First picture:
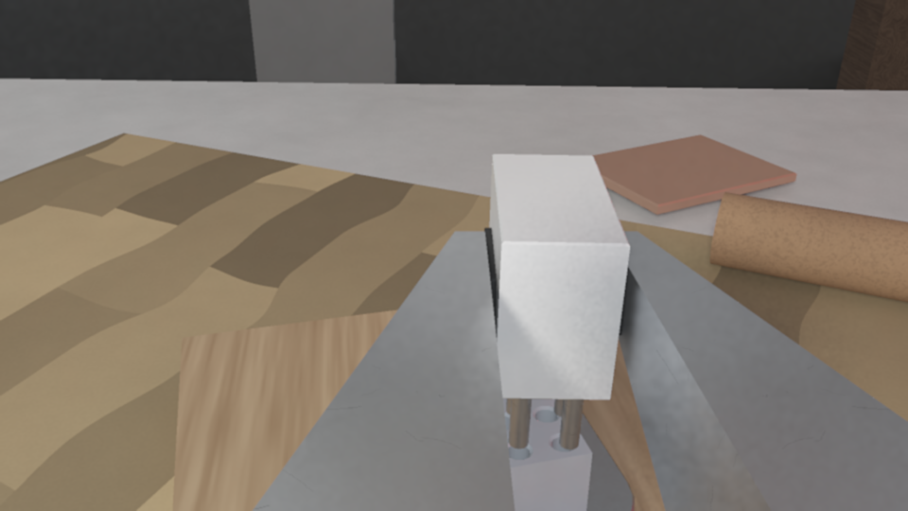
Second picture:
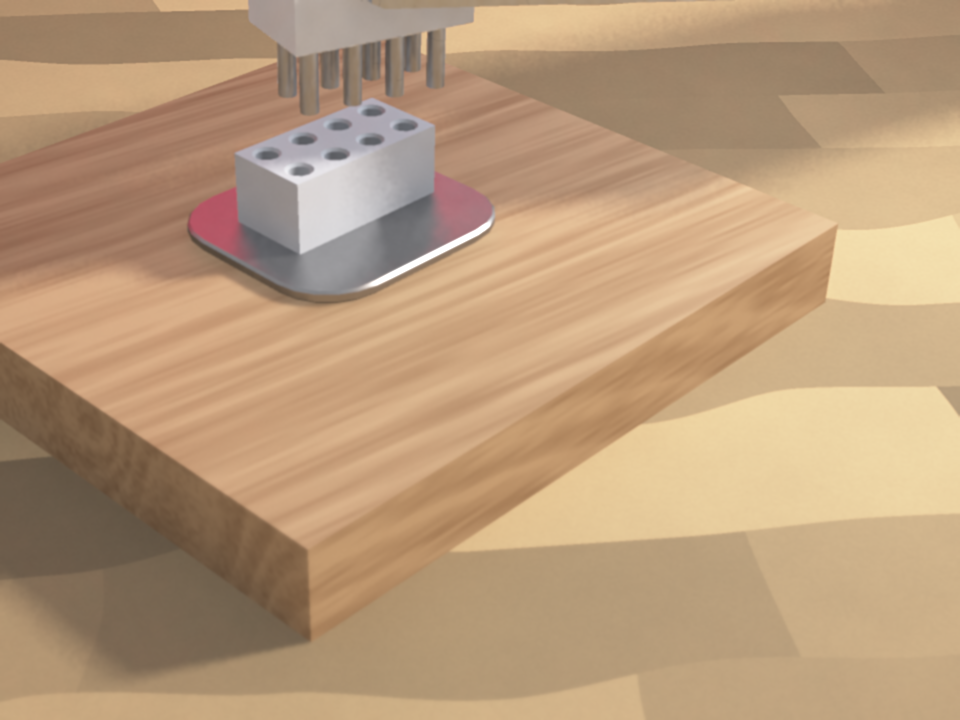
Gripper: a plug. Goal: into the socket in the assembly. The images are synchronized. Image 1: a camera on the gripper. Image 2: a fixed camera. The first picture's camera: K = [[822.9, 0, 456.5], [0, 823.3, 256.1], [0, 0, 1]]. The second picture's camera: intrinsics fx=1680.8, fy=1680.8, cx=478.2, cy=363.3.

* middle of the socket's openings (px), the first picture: (517,404)
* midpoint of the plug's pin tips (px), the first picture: (537,396)
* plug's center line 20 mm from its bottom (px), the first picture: (545,295)
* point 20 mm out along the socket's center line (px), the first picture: (522,309)
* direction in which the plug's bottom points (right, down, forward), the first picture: [-0.02, 0.88, 0.47]
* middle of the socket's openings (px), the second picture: (336,139)
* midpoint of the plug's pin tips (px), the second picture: (362,89)
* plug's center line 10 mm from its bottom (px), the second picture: (362,33)
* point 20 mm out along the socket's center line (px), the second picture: (334,27)
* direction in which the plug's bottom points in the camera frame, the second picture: [-0.04, 0.84, 0.54]
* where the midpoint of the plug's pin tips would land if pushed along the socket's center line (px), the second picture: (362,125)
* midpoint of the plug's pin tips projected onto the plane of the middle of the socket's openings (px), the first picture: (535,426)
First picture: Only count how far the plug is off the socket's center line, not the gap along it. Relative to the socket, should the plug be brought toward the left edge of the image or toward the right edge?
It should be brought toward the left edge.
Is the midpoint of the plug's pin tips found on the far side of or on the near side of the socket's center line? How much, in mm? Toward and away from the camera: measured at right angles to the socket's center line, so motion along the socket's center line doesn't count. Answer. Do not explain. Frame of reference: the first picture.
near side, 6 mm
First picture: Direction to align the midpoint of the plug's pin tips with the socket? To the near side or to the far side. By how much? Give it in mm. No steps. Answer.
far side, 6 mm
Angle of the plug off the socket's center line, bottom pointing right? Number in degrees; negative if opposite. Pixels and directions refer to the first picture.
-1
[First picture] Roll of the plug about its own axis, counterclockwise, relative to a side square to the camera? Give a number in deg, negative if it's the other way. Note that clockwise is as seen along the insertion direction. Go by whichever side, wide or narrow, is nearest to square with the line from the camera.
+8
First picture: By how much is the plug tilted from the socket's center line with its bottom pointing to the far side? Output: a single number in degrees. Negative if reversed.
+1
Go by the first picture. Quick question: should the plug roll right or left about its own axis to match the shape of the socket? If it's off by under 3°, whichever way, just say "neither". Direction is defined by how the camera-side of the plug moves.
right
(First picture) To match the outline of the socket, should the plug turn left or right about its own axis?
right
